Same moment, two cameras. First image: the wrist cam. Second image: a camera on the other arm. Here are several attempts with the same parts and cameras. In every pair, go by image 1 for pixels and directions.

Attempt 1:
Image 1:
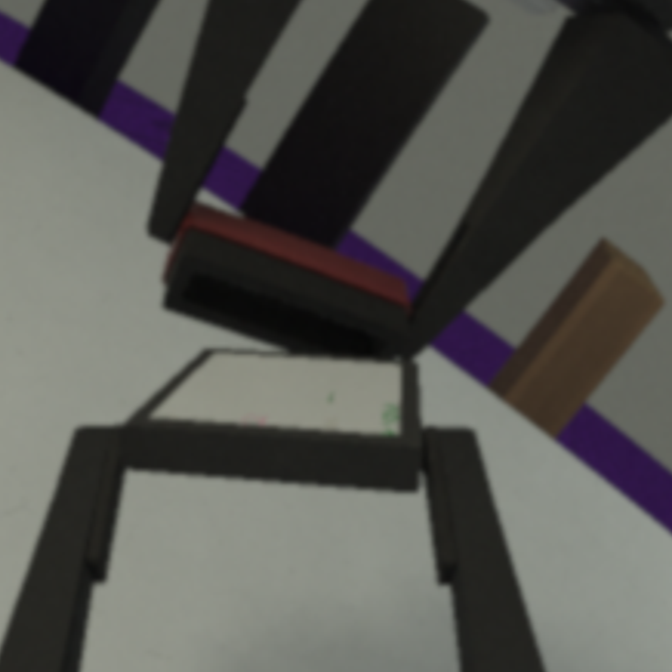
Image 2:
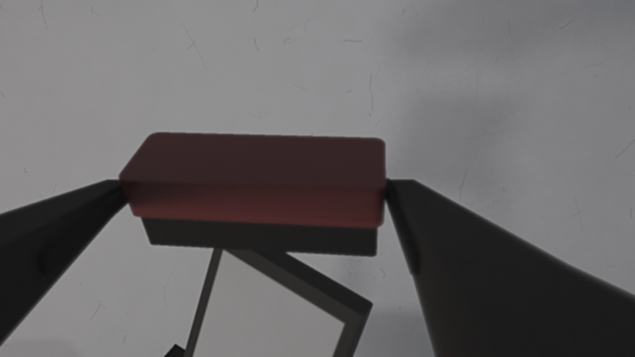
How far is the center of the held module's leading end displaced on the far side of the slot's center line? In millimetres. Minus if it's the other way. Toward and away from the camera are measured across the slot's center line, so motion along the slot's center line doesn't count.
2.7

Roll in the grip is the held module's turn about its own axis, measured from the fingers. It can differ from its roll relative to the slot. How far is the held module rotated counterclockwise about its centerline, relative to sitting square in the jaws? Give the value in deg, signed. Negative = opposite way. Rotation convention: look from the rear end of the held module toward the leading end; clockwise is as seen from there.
-2

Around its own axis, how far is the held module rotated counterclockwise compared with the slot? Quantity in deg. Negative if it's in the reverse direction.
24

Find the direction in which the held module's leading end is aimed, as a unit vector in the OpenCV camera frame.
[0.13, -0.35, 0.93]

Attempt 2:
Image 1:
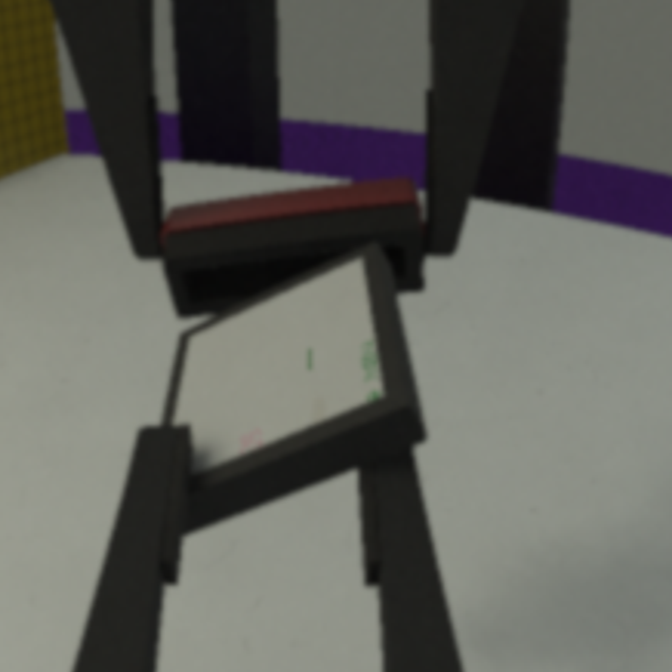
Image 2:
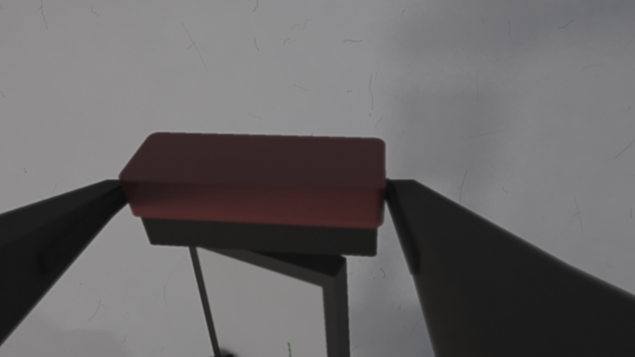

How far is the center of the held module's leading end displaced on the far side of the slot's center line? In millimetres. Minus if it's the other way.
1.9

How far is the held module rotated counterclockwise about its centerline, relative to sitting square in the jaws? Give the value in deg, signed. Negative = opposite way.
28

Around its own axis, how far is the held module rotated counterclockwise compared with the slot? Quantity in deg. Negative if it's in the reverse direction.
19

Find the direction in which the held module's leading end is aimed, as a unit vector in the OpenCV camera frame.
[0.00, -0.64, 0.76]

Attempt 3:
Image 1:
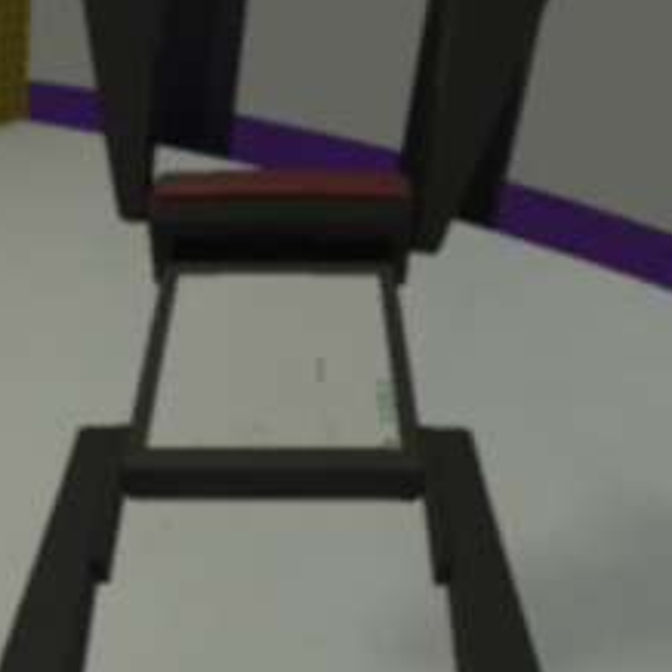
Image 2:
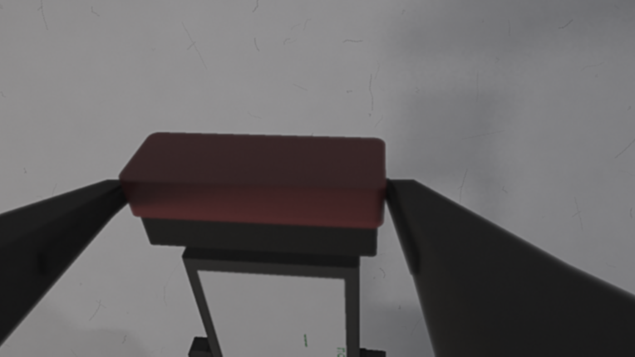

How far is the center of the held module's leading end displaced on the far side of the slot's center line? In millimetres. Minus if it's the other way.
0.0

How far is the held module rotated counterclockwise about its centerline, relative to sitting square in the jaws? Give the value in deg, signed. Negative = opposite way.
0

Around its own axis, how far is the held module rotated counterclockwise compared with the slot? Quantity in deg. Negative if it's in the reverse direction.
0

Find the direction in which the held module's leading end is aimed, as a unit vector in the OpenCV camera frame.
[0.00, -0.74, 0.68]

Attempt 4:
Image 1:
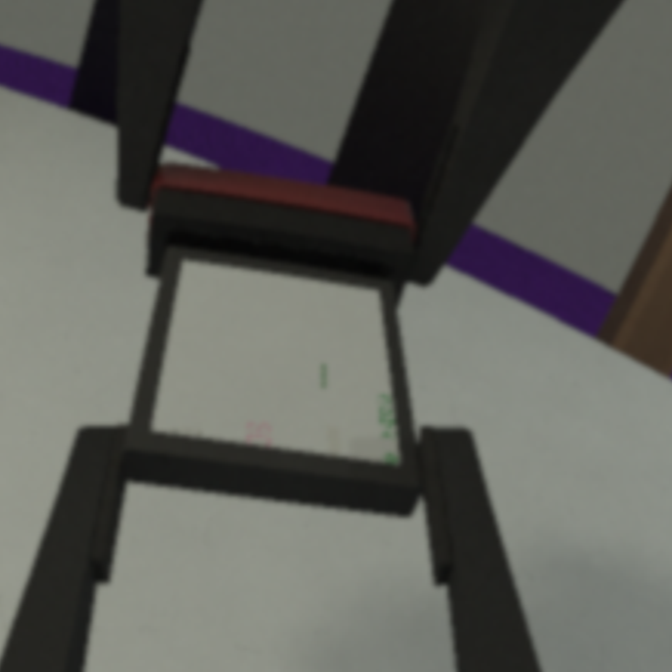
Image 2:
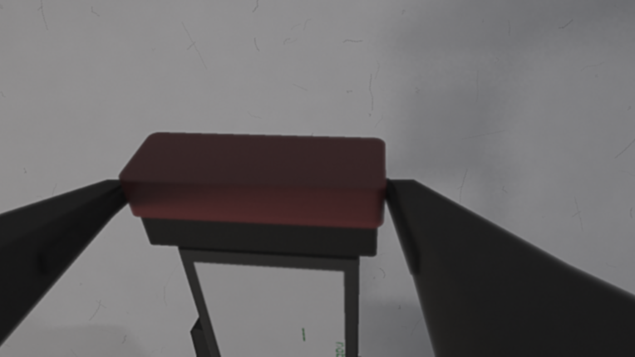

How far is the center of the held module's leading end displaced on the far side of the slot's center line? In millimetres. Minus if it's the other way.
-0.4

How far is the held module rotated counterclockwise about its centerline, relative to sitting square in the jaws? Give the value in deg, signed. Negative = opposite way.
-11

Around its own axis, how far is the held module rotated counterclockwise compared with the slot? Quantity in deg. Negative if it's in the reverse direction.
0

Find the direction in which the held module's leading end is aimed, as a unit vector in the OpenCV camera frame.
[0.00, -0.74, 0.68]

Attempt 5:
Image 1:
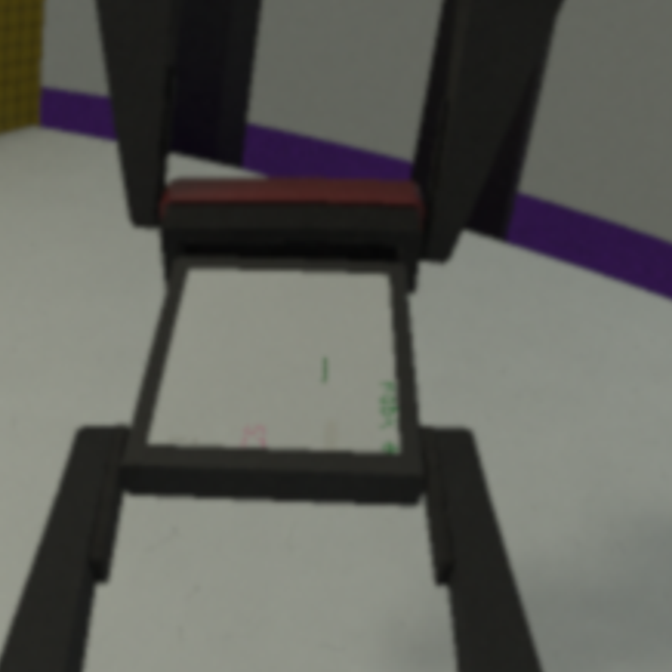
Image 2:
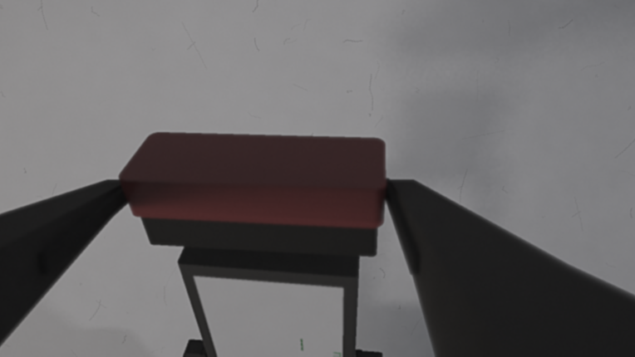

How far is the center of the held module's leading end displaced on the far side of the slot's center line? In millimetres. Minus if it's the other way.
-2.8

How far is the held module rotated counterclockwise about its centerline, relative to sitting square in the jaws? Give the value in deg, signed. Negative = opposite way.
0

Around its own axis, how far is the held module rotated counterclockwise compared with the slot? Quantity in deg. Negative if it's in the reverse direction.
0

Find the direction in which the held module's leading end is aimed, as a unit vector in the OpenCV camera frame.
[0.04, -0.75, 0.66]
